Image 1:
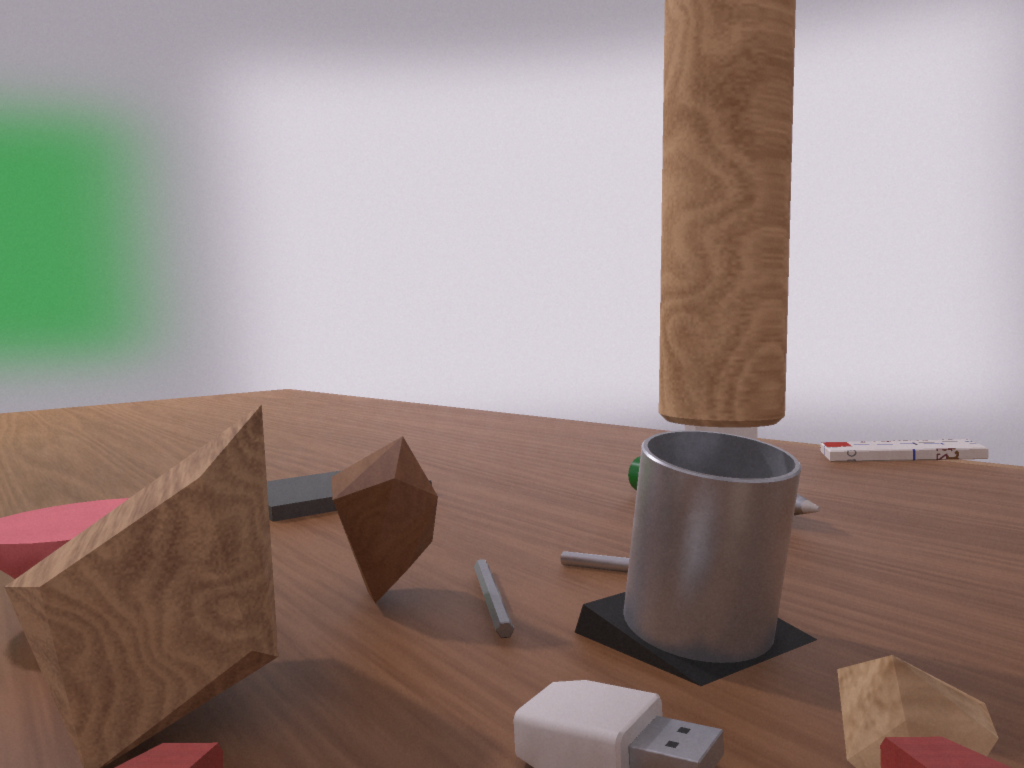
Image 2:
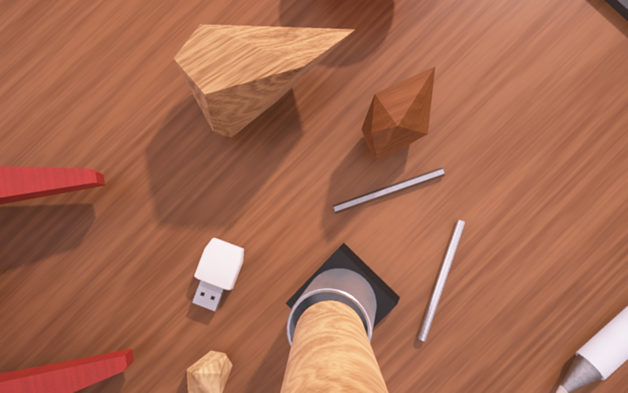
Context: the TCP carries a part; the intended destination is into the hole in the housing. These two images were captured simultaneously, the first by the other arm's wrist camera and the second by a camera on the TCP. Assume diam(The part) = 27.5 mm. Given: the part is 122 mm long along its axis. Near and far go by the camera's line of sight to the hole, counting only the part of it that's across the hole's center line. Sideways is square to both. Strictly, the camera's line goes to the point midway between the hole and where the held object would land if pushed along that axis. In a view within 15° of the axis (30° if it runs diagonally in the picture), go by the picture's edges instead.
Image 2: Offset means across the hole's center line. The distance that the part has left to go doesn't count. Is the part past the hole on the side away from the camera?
No
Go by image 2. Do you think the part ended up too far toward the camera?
Yes
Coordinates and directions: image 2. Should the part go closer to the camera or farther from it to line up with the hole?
Farther
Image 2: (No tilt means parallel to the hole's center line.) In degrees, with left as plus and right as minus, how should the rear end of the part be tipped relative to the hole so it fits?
+5.7°
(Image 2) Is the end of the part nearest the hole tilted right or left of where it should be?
left
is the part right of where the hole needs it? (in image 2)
yes
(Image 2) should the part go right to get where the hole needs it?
no
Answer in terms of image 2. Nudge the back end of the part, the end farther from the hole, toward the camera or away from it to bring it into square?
Away from it
